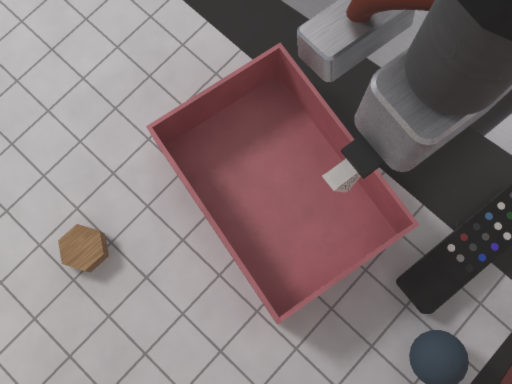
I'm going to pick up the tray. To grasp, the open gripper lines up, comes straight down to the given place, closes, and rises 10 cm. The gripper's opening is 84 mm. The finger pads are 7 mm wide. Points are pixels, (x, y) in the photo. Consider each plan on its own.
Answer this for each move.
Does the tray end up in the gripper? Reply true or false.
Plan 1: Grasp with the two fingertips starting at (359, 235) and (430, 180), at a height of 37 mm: true
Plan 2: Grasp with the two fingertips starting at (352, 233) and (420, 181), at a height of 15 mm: true
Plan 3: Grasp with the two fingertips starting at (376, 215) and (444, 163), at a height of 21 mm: true
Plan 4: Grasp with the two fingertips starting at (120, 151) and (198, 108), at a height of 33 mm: false
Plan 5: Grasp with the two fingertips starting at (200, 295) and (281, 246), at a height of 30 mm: true
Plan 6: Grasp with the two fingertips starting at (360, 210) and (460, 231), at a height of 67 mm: false
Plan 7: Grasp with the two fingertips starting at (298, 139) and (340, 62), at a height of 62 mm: false
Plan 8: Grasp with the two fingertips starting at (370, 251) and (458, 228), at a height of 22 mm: false
